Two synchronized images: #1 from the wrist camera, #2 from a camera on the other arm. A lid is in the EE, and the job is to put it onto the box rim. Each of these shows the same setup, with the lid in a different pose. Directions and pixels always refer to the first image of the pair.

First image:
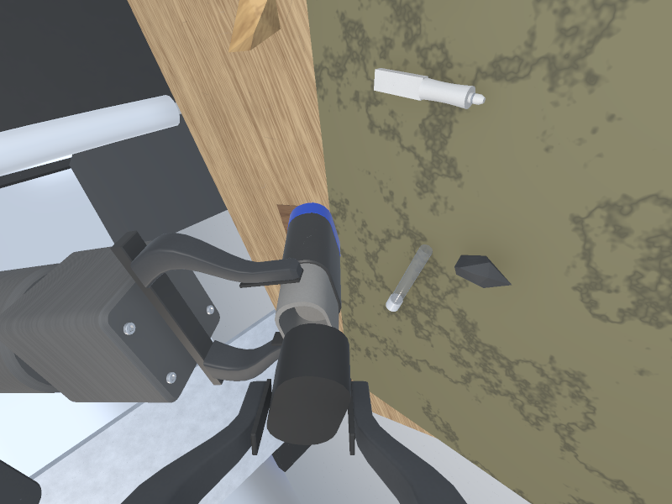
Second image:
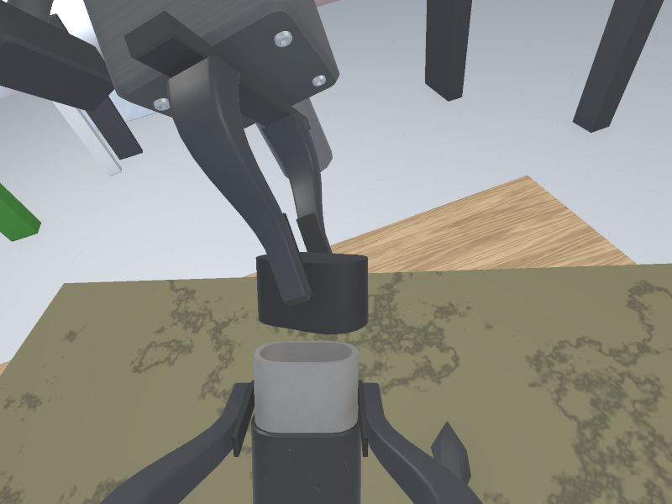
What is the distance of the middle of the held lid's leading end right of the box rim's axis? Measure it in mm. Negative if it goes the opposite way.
1.9
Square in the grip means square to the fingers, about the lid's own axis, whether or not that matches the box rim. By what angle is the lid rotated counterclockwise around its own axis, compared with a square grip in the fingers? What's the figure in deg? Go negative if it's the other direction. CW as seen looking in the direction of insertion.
-14
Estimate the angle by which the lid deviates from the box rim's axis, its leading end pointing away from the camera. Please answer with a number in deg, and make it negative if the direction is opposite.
1
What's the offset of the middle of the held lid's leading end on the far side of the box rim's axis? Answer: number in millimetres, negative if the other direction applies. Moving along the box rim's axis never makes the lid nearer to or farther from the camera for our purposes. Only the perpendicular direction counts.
1.5
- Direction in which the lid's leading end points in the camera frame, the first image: [0.01, -0.57, 0.82]

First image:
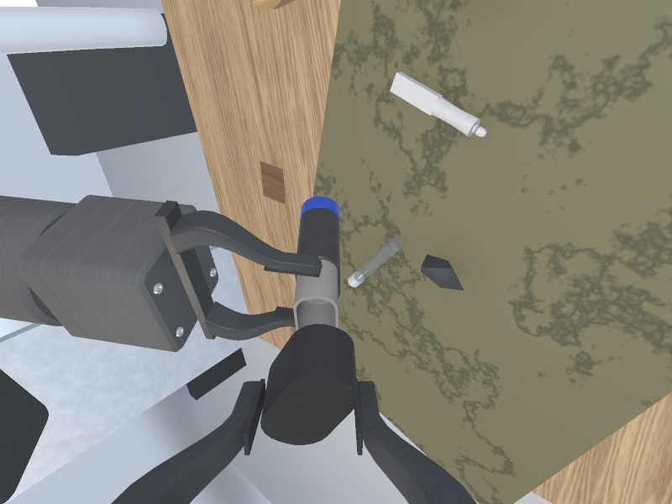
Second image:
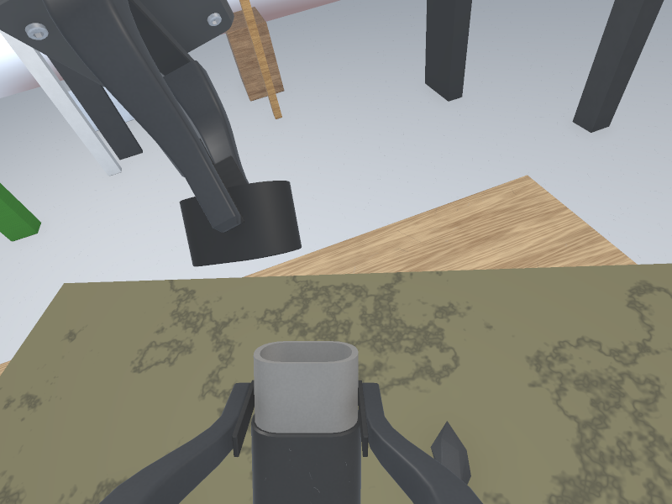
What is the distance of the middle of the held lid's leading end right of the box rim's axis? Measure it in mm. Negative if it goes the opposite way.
-1.5
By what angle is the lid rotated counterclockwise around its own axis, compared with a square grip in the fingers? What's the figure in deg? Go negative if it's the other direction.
-30
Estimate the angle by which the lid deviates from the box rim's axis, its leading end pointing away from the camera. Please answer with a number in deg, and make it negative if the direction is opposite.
10
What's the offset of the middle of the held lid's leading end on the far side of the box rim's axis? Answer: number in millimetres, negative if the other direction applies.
-19.6
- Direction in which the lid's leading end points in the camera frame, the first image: [-0.01, -0.55, 0.84]

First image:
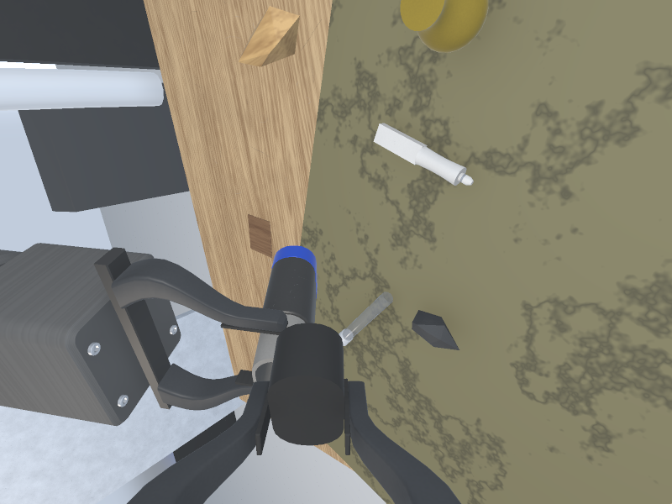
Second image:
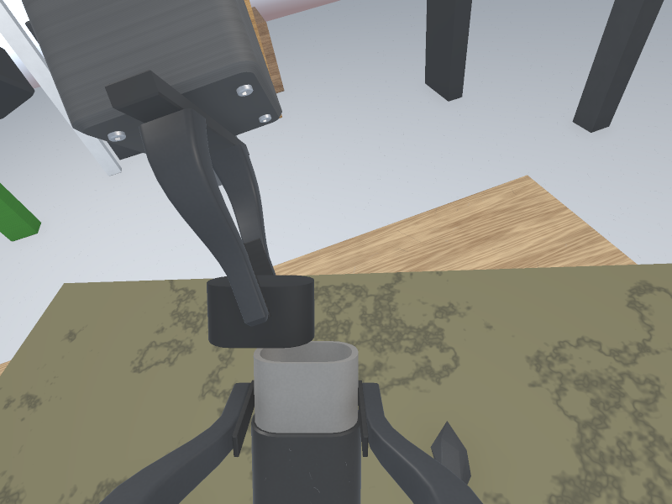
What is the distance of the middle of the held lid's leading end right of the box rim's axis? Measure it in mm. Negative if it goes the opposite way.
10.7
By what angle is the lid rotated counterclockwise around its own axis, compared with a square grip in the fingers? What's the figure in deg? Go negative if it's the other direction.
0
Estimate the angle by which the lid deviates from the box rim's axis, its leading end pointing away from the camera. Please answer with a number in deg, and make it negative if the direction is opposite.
0
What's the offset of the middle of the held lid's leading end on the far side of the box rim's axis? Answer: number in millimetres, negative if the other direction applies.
-19.1
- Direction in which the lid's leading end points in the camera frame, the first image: [0.00, -0.57, 0.82]
